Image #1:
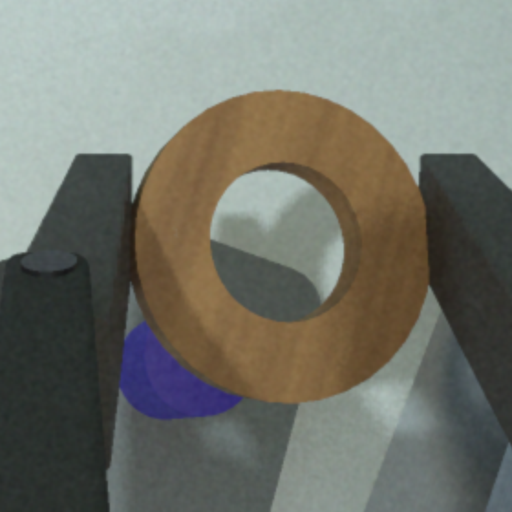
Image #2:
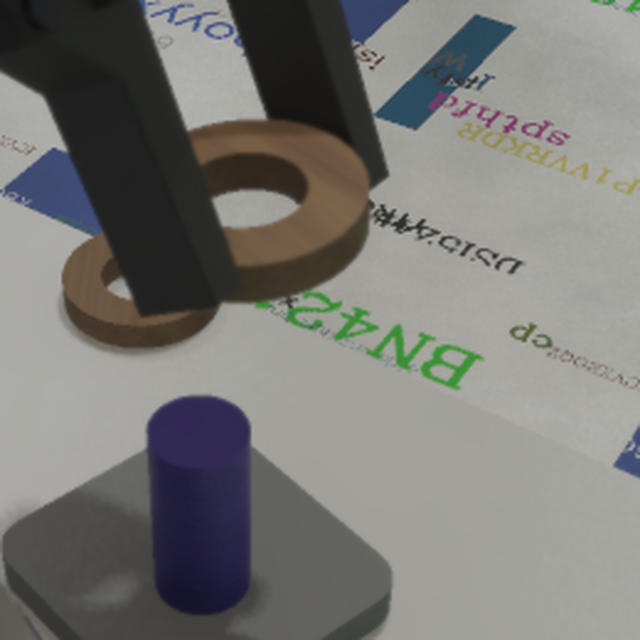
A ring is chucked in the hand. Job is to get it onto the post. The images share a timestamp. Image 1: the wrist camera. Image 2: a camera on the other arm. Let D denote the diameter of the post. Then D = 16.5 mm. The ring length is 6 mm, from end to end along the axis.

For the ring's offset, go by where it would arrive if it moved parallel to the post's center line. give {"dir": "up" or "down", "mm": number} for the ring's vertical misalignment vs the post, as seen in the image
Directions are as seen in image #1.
{"dir": "up", "mm": 9.2}

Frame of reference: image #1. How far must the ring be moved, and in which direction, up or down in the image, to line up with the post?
9.2 mm down

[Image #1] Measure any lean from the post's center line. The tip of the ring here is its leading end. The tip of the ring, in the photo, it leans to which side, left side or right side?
left

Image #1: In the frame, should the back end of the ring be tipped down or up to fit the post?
up

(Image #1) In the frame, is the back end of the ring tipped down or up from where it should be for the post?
down
